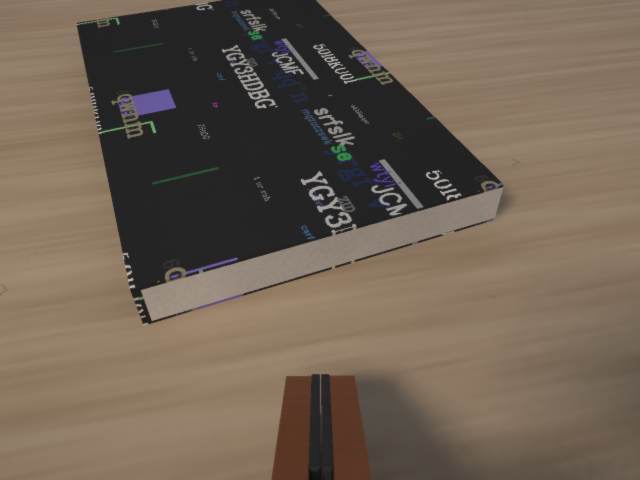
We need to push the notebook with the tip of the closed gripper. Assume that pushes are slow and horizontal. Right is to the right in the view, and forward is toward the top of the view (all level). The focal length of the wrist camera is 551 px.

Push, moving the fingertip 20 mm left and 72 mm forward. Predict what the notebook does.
It slides along with almost no turn.

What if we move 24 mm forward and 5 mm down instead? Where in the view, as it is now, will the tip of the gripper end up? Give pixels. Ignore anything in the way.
(320, 328)
